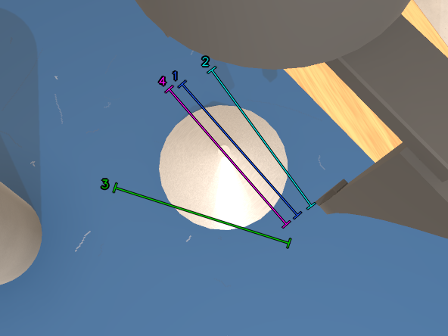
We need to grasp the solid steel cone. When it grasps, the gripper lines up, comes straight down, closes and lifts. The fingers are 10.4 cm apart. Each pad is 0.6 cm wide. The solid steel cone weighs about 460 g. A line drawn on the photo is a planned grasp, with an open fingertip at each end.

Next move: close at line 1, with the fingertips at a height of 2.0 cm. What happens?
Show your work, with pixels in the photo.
Open fingertips: [182, 84] and [297, 215]
Way in: clear.
The fingers overlap it by 0.8 cm from their tips.
They meet a corner or a slope.
That's too steep for friction to hold.
Answer: It slips out of the fingers as they lift.
